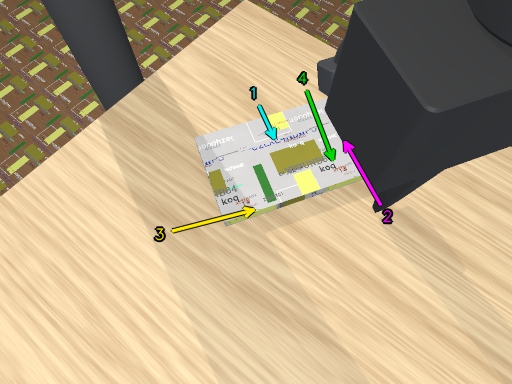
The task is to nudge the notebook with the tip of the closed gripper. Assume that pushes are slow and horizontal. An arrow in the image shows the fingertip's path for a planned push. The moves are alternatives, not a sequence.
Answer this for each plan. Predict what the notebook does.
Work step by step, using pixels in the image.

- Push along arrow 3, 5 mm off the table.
Center of mass: [281, 157]
Path: [173, 230] to [253, 210]
Looking along the push, its line passes 43 mm right of the center of mass.
Pushing on the right turns it counterclockwise.
Answer: It slides, and turns counterclockwise by about 10° (seen from above).

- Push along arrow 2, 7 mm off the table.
Center of mass: [281, 157]
Path: [380, 204] to [345, 142]
Looking along the push, its line passes 61 mm right of the center of mass.
Pushing on the right turns it counterclockwise.
Answer: It slides, and turns counterclockwise by about 20° (seen from above).
